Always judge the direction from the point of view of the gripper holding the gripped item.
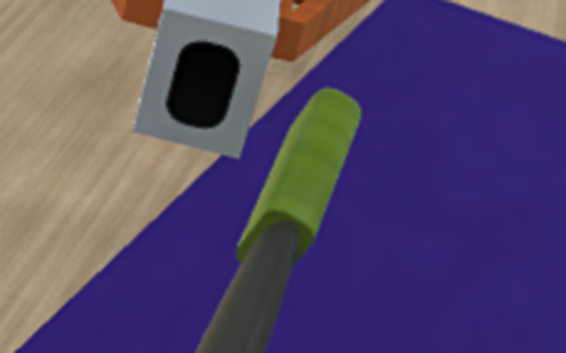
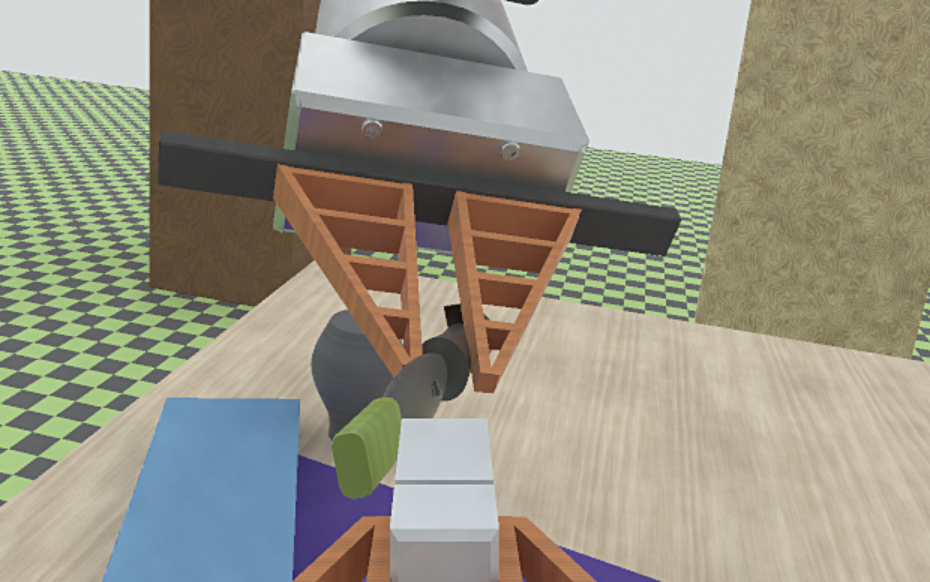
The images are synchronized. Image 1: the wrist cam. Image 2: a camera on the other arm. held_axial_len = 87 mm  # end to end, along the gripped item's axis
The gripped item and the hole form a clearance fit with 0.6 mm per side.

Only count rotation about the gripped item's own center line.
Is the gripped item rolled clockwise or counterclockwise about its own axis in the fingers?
Clockwise
